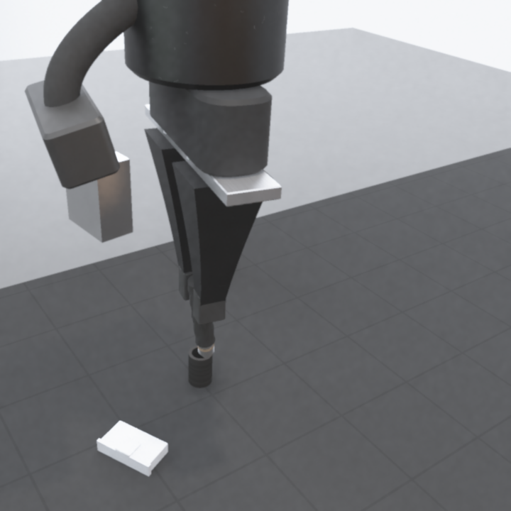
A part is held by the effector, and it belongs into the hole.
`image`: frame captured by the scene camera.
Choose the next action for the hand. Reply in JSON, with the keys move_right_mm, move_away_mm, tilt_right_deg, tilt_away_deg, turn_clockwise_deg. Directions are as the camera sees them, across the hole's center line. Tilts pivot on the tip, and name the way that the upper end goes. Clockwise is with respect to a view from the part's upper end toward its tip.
{"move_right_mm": -3.9, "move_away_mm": 9.5, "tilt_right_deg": 5, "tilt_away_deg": 12, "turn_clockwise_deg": 0}

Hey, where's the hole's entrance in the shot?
[200, 352]

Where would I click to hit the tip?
[207, 355]

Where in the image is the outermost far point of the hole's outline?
[200, 347]

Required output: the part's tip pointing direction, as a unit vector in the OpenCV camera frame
[0.03, 0.73, 0.68]

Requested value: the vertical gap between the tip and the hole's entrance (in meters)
0.006 m

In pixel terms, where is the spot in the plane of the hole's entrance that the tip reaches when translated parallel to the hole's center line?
[206, 363]

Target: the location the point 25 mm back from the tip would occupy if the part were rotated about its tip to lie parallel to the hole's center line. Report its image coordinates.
[207, 320]

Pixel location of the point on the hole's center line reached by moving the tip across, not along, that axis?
[200, 345]
